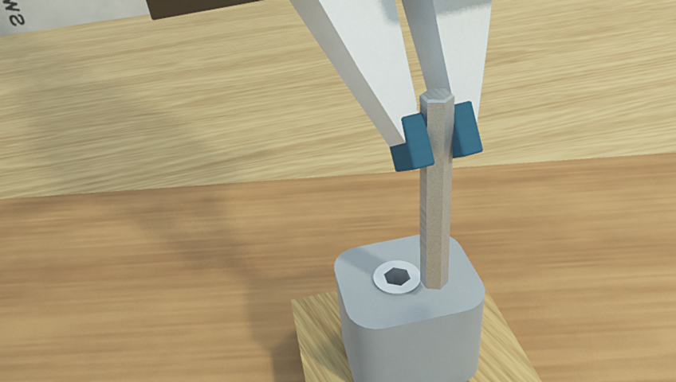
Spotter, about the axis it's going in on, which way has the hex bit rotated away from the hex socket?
Counterclockwise

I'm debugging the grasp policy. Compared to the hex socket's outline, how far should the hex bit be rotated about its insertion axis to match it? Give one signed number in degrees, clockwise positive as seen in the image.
7.5°

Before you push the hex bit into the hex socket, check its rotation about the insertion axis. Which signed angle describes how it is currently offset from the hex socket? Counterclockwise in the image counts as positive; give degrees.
+7.5°

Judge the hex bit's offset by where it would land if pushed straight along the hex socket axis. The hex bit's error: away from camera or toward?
Toward the camera.

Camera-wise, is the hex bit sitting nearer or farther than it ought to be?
nearer

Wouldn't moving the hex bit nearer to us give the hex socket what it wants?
No

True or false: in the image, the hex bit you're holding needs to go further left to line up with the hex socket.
True
